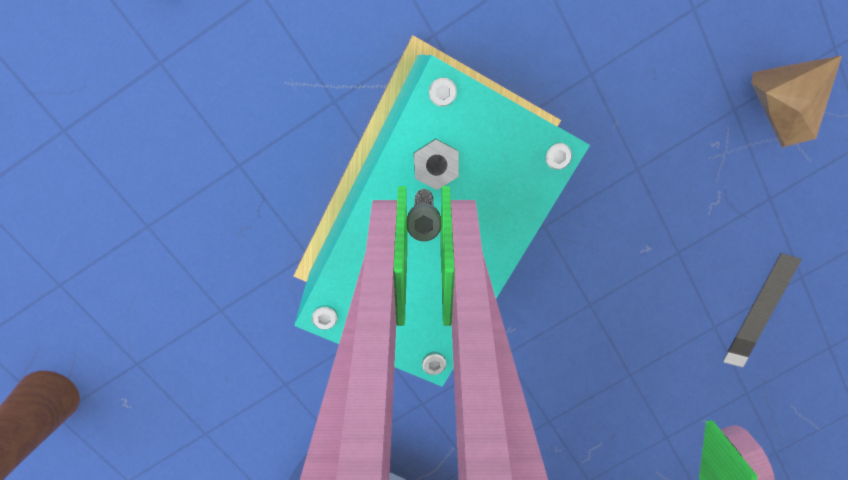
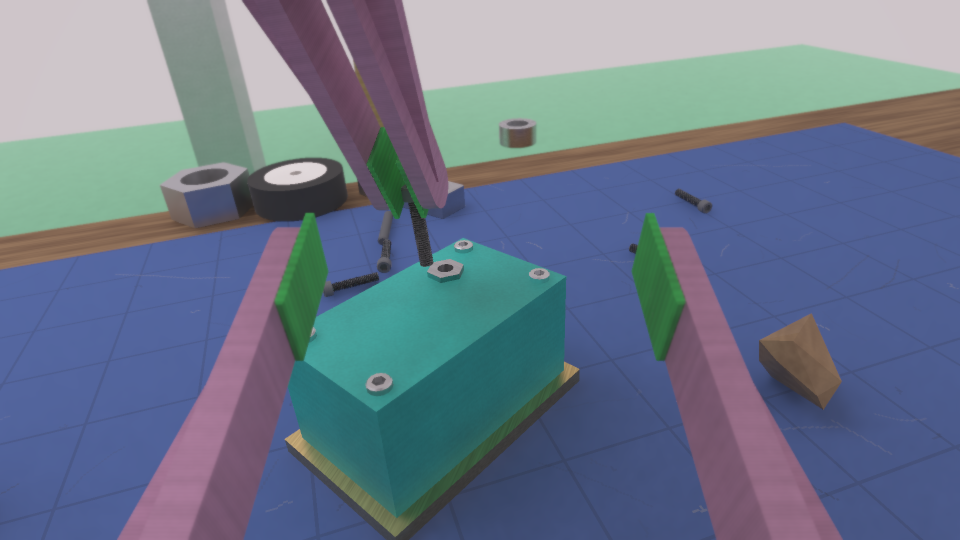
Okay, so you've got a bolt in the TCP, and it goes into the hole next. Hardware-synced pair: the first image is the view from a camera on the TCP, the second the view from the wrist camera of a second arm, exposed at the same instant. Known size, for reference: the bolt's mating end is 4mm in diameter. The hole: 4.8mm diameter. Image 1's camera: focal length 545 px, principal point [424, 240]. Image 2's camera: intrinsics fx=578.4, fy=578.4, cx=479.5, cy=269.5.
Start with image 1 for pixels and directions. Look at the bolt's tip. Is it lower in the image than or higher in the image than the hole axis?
Lower

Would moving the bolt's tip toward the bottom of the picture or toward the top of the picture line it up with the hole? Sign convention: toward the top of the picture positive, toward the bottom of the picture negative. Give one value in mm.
6.1

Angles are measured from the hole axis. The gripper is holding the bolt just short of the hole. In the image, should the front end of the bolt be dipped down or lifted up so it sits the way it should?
up

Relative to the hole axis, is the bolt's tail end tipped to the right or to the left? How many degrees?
Left, 5°

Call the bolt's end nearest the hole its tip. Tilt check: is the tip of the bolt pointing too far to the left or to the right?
right

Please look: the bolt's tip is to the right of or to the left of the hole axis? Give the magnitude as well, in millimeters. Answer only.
Left, 3.2 mm

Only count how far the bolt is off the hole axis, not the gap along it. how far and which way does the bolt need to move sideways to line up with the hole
3.2 mm right
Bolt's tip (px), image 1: [424, 197]
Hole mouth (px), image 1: [436, 165]
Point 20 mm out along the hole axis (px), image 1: [449, 186]
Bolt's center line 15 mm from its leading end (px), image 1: [424, 214]
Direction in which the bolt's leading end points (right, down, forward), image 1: [0.00, -0.28, 0.96]
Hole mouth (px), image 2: [445, 268]
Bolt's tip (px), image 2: [426, 263]
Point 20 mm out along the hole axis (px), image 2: [439, 205]
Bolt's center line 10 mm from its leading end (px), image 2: [420, 231]
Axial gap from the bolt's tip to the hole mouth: 4.6 mm
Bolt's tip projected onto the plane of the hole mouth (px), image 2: [428, 277]
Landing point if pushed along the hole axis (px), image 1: [422, 192]
